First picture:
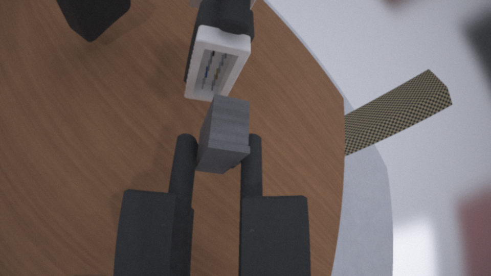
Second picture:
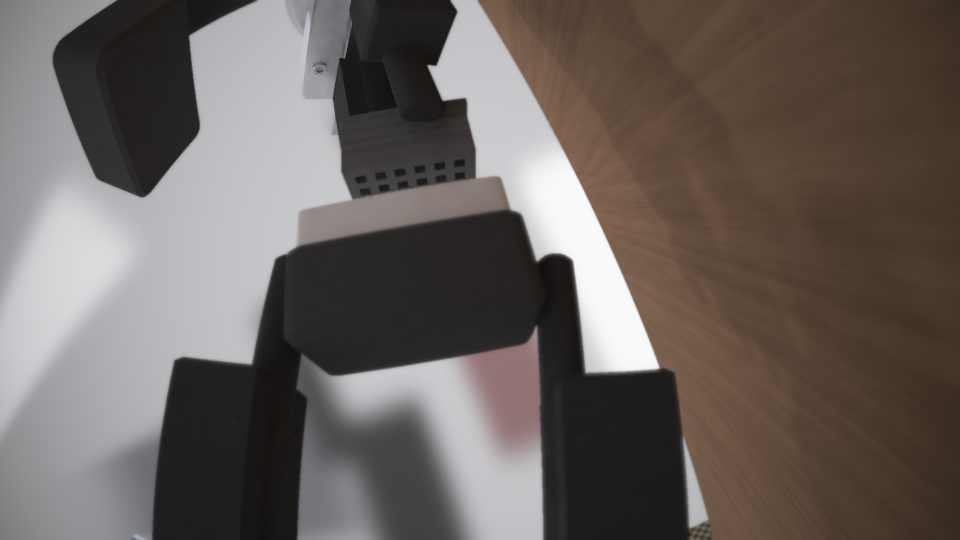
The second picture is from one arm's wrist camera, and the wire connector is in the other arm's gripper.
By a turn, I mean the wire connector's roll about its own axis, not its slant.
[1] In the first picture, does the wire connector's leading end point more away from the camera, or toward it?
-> away

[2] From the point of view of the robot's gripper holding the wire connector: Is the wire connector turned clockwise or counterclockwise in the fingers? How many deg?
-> clockwise, 21 deg

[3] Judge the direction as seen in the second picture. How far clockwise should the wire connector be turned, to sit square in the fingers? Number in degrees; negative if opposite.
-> 21
